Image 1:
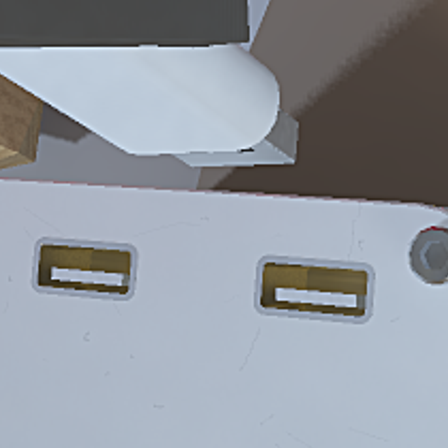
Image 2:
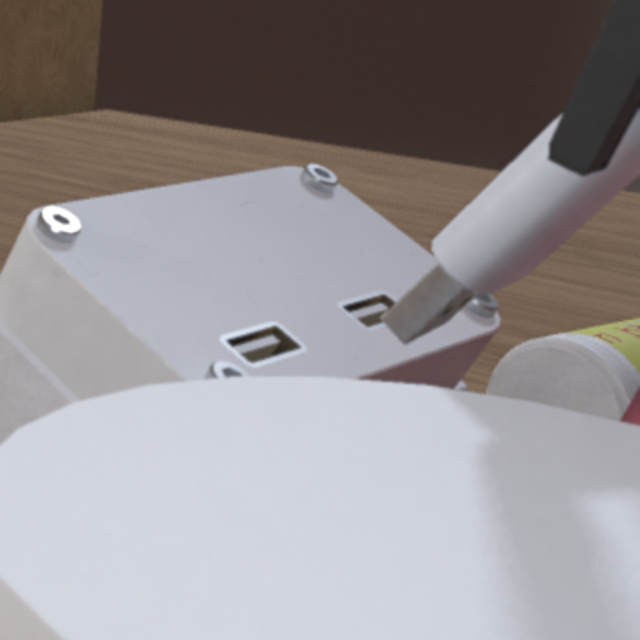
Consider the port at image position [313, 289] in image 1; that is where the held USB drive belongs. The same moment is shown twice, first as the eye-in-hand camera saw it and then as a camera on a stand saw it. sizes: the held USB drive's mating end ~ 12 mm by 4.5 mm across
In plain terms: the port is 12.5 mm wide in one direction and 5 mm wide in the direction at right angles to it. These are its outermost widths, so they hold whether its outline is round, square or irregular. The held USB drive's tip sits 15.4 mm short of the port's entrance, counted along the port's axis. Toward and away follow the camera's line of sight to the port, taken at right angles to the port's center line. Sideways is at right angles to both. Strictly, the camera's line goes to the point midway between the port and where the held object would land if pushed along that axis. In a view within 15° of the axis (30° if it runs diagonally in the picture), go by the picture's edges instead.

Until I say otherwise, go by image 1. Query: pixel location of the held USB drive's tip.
(244, 145)
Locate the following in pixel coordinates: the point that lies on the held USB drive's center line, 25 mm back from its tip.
(134, 67)
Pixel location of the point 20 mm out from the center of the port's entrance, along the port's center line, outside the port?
(233, 281)
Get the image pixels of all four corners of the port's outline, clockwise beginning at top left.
(263, 261), (368, 270), (364, 317), (259, 307)
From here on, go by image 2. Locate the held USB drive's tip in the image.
(412, 321)
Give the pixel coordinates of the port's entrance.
(263, 344)
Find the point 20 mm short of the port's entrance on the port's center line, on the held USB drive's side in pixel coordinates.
(336, 227)
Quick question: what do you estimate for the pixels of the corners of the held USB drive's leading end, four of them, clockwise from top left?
(378, 319), (421, 298), (445, 324), (403, 346)
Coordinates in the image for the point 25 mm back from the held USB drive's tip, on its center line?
(557, 186)
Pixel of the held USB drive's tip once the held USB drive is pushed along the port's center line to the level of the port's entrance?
(351, 409)
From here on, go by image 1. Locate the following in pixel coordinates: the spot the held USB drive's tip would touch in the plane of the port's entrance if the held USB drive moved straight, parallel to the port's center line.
(304, 159)
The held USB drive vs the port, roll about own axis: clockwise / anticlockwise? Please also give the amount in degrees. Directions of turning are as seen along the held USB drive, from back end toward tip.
Anticlockwise, 5°
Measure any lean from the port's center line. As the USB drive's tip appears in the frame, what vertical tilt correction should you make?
Tip tilted up
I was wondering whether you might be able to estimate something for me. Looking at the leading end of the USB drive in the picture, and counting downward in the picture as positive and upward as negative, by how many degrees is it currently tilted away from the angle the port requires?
+11°
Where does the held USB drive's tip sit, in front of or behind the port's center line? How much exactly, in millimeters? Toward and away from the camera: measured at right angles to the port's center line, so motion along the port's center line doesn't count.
Behind, 3.5 mm
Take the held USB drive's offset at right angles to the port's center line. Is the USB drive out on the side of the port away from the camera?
Yes
